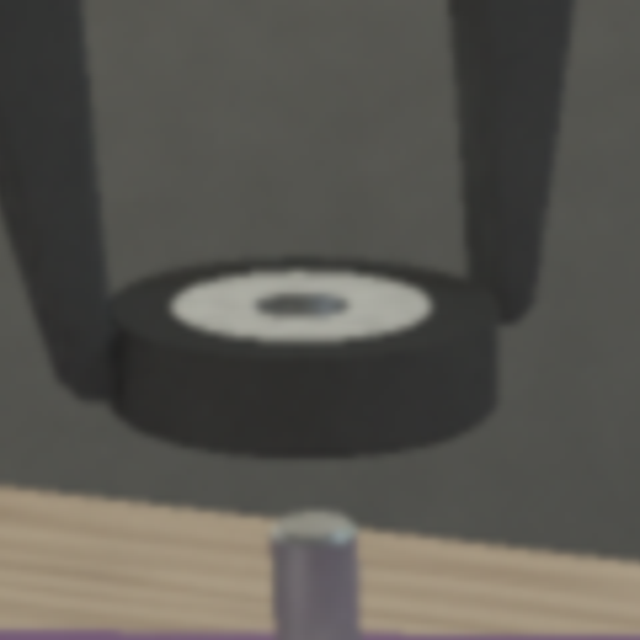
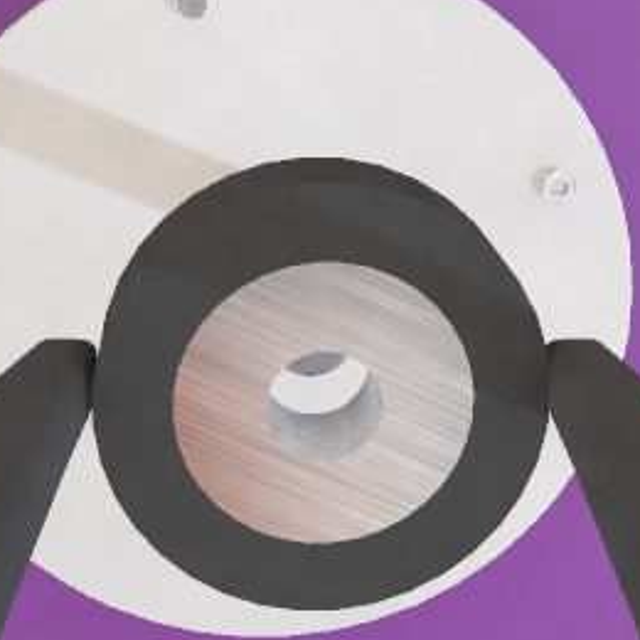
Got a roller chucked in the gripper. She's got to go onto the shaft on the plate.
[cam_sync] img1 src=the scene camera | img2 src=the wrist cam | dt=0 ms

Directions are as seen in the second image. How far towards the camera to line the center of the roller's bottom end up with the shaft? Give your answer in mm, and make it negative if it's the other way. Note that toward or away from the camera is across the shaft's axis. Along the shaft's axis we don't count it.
-2

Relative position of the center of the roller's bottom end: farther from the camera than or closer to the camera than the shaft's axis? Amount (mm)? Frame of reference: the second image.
2 mm closer

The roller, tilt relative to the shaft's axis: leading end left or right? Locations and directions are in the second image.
Left
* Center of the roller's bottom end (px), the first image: (300, 404)
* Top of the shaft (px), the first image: (313, 524)
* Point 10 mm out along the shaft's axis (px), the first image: (309, 436)
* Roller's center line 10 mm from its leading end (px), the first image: (300, 315)
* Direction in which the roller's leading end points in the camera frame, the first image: [0.05, 0.96, 0.27]
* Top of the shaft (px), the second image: (311, 337)
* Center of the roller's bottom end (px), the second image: (314, 363)
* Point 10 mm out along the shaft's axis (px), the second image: (314, 371)
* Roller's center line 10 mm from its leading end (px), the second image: (323, 402)
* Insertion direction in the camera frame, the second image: [-0.04, -0.30, 0.95]
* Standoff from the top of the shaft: 13 mm
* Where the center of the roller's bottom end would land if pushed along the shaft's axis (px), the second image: (309, 320)
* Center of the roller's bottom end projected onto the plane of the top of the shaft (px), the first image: (305, 519)

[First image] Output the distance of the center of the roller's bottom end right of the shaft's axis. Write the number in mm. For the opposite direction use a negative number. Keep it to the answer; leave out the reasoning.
-1

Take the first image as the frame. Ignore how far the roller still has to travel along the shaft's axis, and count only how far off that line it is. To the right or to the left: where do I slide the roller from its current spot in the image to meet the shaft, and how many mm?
To the right, 1 mm

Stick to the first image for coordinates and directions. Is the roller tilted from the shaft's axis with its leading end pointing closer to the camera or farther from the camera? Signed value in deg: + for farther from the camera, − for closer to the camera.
-1
